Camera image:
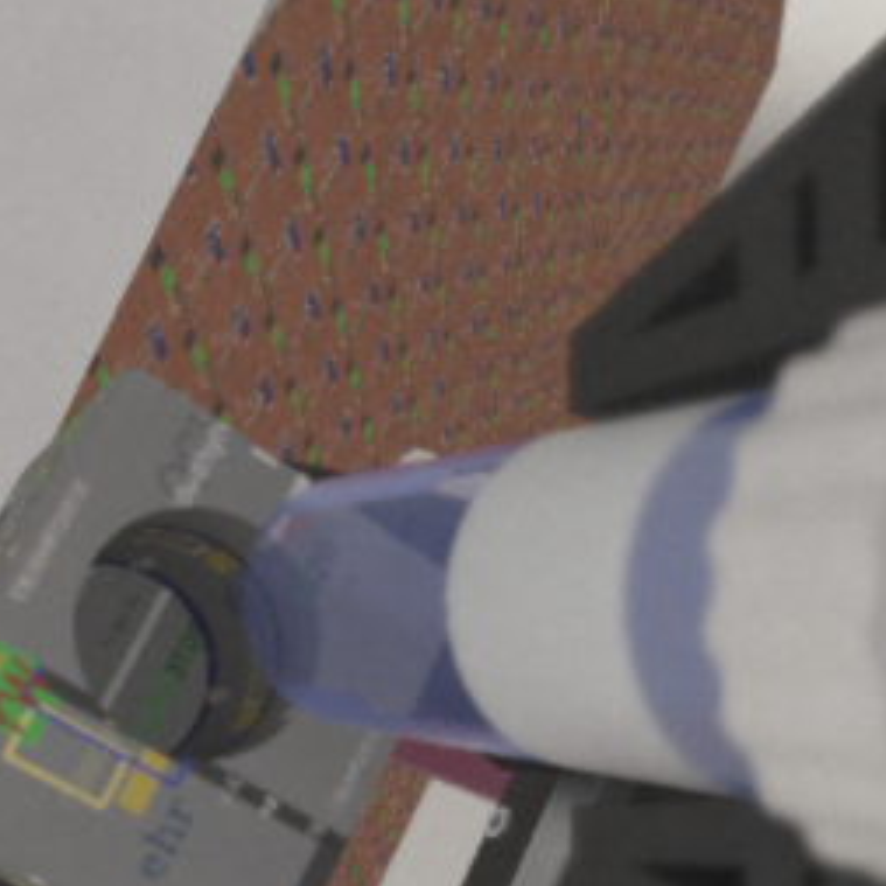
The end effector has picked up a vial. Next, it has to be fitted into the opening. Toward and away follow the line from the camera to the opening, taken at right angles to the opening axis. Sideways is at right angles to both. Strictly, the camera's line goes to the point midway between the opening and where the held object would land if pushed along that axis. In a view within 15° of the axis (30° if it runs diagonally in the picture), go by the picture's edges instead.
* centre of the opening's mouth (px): x=201, y=633
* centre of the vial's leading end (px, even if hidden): x=357, y=602
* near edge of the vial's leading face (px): x=256, y=637
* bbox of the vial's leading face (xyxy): [251, 489, 455, 713]
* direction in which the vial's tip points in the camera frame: [-0.47, -0.10, 0.88]
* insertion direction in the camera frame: [-0.47, 0.03, 0.88]
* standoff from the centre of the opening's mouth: 14.7 mm
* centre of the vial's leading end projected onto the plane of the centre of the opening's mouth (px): x=295, y=623

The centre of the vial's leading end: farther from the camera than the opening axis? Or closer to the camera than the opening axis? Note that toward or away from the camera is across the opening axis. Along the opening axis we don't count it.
farther

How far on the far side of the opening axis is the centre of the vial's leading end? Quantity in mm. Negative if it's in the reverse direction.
+9.1
